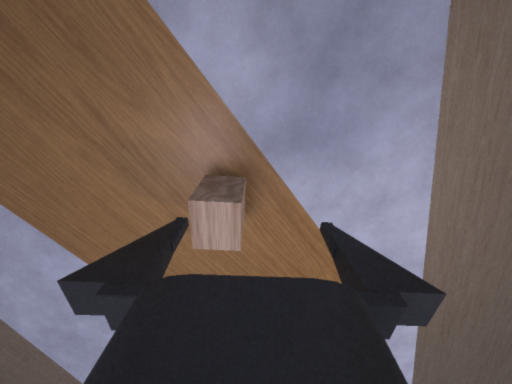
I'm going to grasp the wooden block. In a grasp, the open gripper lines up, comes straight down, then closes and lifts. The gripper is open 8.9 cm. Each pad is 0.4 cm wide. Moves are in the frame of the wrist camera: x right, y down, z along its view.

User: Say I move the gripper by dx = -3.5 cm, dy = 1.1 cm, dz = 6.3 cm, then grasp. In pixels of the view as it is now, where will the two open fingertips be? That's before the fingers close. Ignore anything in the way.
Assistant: (174, 223) and (264, 226)

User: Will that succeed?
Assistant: Yes
